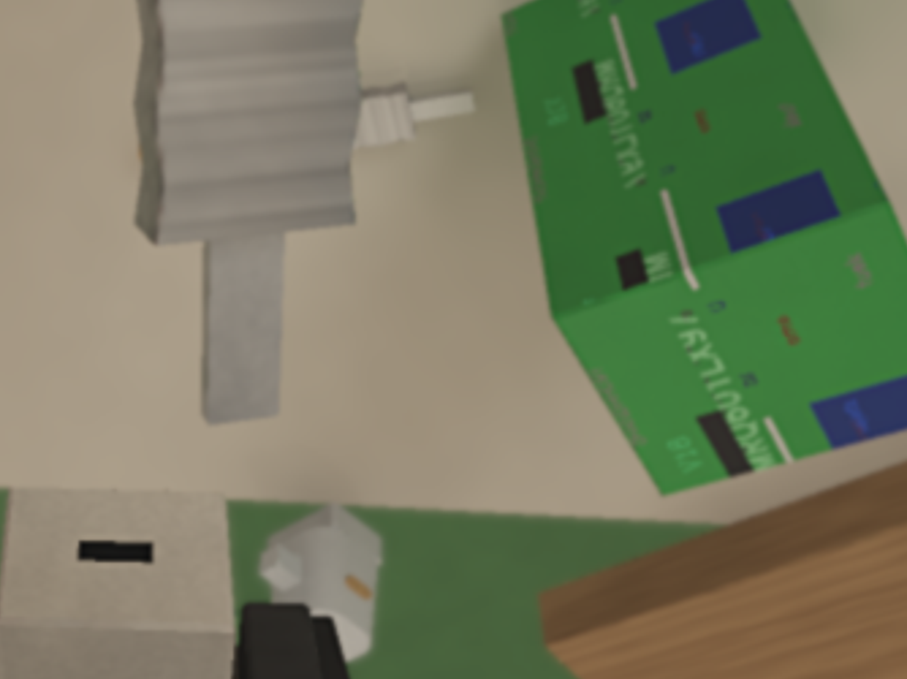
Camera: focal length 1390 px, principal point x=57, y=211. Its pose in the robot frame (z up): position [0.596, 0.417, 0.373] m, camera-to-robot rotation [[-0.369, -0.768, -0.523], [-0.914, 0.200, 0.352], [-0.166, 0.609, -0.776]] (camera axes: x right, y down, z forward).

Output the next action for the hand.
Swing the grasped component's rear end 2 degrees right and 16 degrees toward the camera, pivoting on its leading end. Twist it 17 degrees clockwise, as seen from its rear end. Shift the grasped component 7.6 mm left and 2.7 mm away from the camera. Then push it straight in.
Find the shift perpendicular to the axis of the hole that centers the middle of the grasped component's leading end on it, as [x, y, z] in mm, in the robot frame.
[2.6, 7.3, -2.2]
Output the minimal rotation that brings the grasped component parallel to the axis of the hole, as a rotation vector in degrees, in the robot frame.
[-6, -15, -3]
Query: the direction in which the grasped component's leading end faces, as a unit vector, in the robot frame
[-0.90, 0.28, 0.33]
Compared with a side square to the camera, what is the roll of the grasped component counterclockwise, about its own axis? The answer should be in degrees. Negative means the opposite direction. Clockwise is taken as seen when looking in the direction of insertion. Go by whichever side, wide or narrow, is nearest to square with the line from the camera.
22
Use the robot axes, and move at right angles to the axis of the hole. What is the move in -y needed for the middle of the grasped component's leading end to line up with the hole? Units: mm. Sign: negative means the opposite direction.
-7.3
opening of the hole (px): x=115, y=551
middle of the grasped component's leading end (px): x=240, y=416
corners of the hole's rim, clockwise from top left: x=78, y=540, x=153, y=542, x=153, y=563, x=77, y=561
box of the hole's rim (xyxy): [77, 540, 153, 563]
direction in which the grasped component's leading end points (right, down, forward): [0.02, 0.95, 0.32]
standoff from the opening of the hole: 15.8 mm
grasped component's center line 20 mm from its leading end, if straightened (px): x=263, y=137
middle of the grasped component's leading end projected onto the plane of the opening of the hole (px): x=225, y=590
